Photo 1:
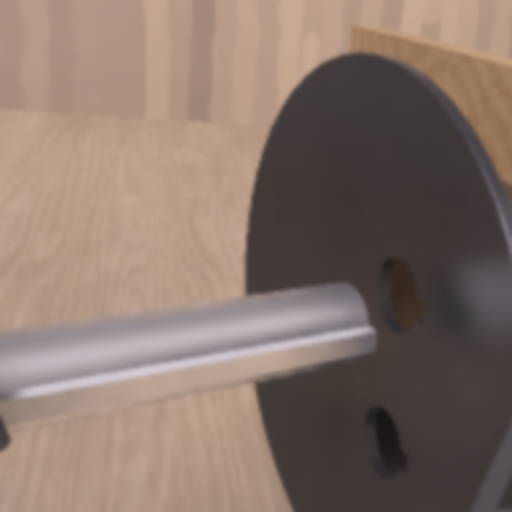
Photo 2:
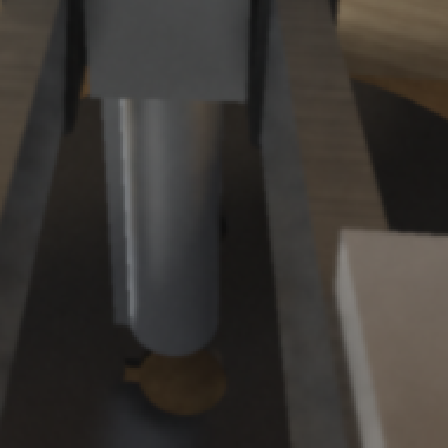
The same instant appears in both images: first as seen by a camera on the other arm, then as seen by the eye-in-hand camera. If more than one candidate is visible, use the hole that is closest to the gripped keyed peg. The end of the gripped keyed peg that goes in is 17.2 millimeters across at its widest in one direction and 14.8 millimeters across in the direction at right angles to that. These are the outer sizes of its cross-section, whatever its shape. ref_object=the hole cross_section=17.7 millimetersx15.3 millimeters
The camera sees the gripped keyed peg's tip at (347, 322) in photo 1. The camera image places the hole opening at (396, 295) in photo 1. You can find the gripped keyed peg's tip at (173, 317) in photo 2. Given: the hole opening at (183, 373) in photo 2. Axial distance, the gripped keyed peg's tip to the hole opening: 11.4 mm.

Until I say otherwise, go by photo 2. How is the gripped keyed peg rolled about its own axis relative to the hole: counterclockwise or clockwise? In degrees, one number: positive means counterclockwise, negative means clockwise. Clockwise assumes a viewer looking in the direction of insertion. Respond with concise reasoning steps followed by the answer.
Across its tip, its midline runs from (122, 314) to (225, 319)
Matched to the hole, that would run from (122, 314) to (225, 319)
So it's rolled about 0°
Answer: 0
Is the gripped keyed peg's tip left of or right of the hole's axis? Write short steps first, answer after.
Tip at (173, 317), hole at (183, 373)
Gap along the axis ≈ 11.4 mm
Pushed straight in, it lands at (170, 356)
Its miss has a component of 13.6 px left
Scale that way ≈ 5.85 px/mm
Offset = 13.6 / 5.85 = 2.3 mm
Answer: Left
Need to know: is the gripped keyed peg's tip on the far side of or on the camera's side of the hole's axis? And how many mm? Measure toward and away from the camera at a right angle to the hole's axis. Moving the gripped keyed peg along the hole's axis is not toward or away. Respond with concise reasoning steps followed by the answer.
Photo 2: tip at (173, 317), hole at (183, 373)
Photo 1: tip at (347, 322), hole at (396, 295)
Let g be the gap along the axis, d the offset away from photo 2's camera, and s the offset to the right in photo 2
s ≈ -2.3 mm
In photo 2 it looks 8.7 mm out along the axis: 0.53 g + 0.85 d + 0.01 s = 8.7
In photo 1 it looks 9.5 mm out along the axis: 0.86 g + 0.22 d + 0.45 s = 9.5
Solving: g = 11.5 mm, d = 3.1 mm
Answer: 3.1 mm to the far side
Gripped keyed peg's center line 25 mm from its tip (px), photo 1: (217, 344)
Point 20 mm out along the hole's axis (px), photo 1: (300, 307)
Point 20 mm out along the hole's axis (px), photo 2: (189, 304)
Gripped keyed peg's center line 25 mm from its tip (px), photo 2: (172, 221)
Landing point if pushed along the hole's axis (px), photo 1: (400, 314)
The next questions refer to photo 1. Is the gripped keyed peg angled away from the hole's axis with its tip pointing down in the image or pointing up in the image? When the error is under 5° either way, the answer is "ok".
ok
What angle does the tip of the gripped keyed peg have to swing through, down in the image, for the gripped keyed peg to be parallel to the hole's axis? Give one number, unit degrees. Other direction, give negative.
+2
